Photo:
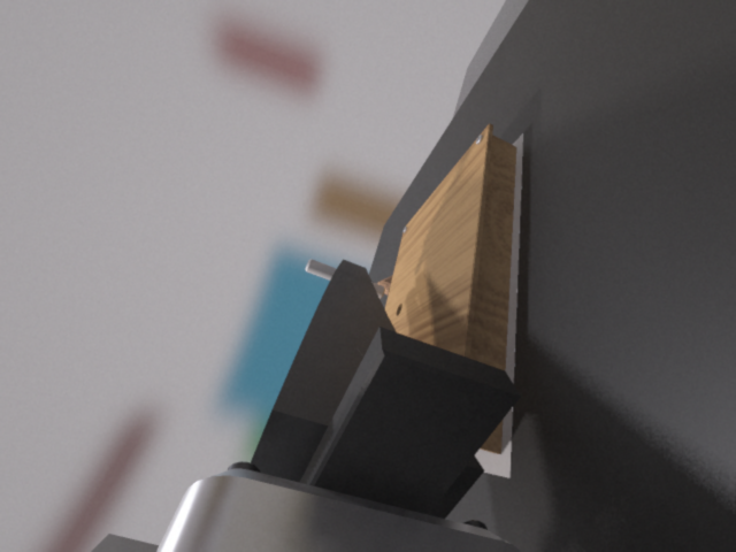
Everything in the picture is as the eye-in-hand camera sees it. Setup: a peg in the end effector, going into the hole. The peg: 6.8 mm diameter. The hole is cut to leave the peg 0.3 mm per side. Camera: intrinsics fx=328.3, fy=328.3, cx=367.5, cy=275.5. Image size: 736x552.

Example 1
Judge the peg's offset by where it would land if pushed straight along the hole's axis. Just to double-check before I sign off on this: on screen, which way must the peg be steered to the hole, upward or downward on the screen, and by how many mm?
Downward, 5 mm
